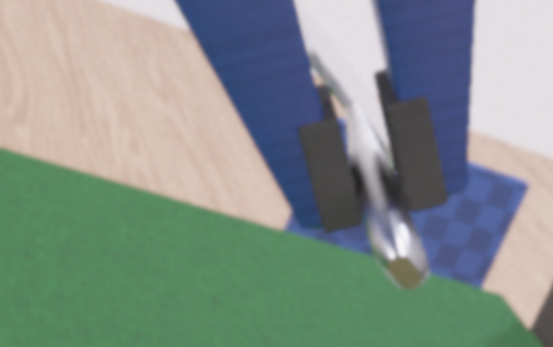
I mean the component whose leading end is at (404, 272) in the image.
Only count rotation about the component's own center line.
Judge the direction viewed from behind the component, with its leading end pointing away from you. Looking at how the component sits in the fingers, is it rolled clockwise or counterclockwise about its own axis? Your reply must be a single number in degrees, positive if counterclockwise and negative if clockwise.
-24
